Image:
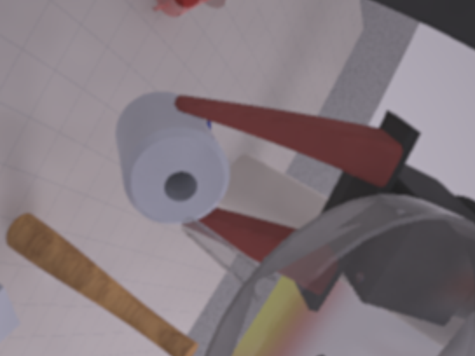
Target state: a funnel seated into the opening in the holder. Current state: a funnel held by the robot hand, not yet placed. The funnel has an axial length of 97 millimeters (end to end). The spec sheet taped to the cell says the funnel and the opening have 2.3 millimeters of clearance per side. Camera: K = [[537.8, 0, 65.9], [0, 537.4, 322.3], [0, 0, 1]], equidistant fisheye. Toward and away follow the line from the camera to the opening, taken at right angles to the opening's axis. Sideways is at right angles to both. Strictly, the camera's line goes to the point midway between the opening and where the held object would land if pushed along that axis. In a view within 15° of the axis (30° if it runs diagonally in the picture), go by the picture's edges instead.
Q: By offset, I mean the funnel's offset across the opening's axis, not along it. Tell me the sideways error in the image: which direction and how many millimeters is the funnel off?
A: Left, 1.6 mm
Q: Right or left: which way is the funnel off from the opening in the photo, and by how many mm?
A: Left, 1.6 mm
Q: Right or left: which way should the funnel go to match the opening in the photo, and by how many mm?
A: Right, 1.6 mm
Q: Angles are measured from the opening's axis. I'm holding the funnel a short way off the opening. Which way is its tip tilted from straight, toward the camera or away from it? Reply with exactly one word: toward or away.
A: away
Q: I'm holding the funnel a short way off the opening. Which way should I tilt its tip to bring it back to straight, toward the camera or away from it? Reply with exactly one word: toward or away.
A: toward
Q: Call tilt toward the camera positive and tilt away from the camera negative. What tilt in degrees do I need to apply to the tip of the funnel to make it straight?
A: +9°
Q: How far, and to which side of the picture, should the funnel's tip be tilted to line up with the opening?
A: 14° to the right
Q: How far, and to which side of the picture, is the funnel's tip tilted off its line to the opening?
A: 14° to the left
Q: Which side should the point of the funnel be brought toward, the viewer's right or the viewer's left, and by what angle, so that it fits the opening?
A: The viewer's right, 14°
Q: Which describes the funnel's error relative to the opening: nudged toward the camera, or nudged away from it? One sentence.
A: It's nudged away from the camera.
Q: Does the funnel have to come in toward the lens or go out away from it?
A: in
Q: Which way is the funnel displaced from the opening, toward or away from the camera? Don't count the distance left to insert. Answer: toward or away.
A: away
